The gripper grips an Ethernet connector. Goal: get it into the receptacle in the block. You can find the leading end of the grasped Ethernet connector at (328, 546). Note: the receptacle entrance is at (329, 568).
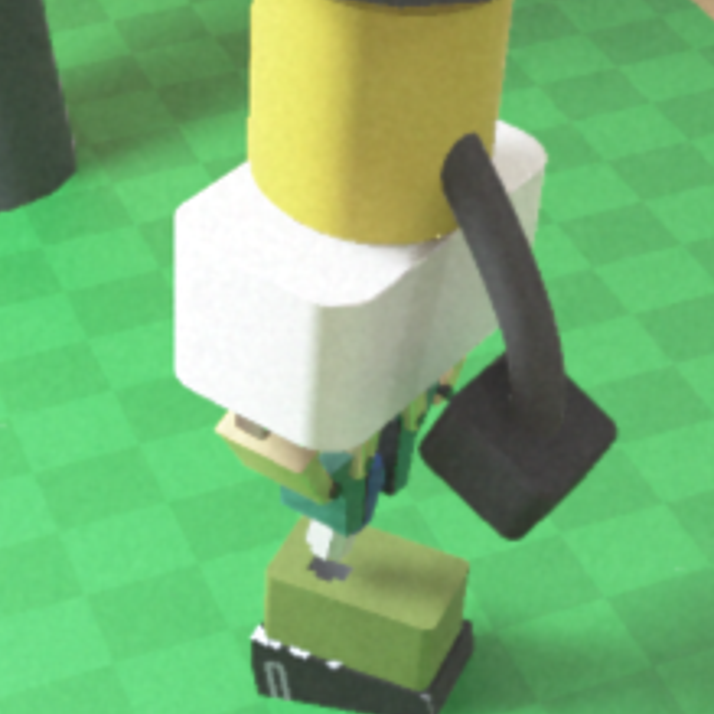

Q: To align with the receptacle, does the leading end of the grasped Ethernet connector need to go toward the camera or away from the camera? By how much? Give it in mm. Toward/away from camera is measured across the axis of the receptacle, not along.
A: Toward, 0.2 mm
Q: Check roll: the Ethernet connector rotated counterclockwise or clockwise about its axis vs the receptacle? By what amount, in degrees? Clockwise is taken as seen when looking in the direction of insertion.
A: Can't tell exactly from this view: probably between 34° clockwise and 4° clockwise. A closer look or another angle would help.
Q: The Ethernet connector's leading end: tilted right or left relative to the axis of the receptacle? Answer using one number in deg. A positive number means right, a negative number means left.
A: -8
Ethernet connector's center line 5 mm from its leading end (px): (331, 534)
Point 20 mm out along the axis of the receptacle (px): (333, 516)
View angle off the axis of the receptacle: 48°
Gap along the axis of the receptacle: 8.3 mm
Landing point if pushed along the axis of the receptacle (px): (327, 567)
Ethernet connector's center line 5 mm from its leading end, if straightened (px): (329, 533)
